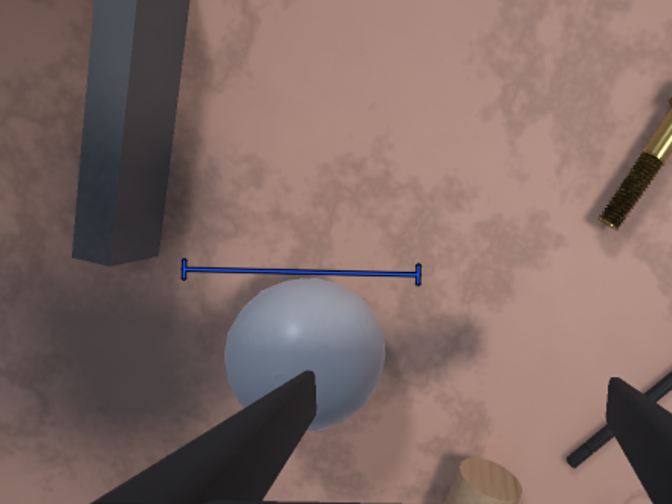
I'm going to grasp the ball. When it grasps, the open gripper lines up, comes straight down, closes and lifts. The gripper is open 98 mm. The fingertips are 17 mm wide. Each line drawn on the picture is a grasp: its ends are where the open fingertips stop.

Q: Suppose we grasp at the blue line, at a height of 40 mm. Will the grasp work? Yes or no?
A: No
